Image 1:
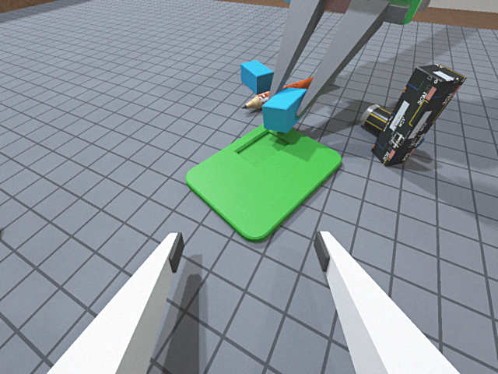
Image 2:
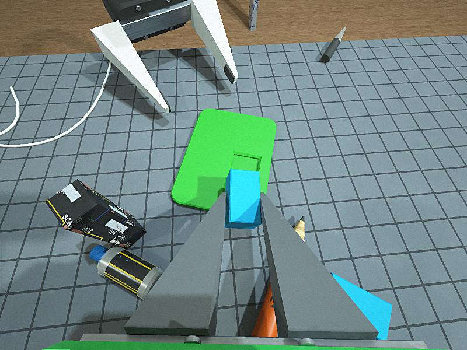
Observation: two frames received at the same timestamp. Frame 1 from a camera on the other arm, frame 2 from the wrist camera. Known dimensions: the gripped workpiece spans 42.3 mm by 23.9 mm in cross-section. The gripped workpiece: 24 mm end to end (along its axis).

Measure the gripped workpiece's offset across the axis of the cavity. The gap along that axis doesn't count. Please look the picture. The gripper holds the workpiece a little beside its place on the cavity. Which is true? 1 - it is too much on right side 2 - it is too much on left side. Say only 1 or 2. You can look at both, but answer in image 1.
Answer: 1
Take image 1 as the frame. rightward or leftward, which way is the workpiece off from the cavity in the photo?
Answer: rightward
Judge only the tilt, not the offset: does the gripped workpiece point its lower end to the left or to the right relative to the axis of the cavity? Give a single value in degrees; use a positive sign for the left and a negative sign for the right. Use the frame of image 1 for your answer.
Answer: -8
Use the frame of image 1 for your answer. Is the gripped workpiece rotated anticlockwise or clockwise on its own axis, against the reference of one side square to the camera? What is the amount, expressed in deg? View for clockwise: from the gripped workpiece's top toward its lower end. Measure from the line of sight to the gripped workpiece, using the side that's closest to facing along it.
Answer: Clockwise, 28°
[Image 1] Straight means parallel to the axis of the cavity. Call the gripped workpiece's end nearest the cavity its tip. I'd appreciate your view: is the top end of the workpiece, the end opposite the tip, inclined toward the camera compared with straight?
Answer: No
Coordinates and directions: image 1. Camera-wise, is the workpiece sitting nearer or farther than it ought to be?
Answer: farther
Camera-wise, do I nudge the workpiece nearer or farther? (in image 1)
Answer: nearer
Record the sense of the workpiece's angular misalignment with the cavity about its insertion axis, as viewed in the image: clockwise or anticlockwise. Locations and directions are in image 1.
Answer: anticlockwise
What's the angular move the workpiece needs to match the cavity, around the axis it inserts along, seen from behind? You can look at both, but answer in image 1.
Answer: 11 degrees clockwise
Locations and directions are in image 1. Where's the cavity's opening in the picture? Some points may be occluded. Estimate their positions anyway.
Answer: (263, 146)
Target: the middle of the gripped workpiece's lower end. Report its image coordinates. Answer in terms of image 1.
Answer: (285, 120)
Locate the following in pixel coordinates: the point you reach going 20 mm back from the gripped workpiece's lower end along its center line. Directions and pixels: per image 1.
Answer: (285, 100)
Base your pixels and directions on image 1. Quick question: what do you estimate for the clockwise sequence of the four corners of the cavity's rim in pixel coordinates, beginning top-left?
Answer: (236, 151), (269, 129), (290, 141), (257, 165)
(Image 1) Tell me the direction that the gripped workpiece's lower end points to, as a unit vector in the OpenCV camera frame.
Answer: [0.15, 0.73, 0.67]
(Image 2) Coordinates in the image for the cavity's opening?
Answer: (242, 174)
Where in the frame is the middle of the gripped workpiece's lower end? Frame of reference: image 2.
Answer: (238, 203)
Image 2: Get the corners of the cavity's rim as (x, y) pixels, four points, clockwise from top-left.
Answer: (234, 152), (259, 157), (252, 198), (224, 192)
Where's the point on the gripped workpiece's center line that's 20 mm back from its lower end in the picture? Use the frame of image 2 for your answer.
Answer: (244, 196)
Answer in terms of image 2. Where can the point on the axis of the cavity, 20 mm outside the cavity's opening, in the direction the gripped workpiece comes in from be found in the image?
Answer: (244, 163)
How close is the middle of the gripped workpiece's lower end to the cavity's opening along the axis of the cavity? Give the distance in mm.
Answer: 10 mm
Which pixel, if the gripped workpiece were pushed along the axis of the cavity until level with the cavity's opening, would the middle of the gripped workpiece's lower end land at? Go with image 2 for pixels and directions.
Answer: (238, 207)
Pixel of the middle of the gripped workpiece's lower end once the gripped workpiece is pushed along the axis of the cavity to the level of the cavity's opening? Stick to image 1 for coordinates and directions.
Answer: (284, 129)
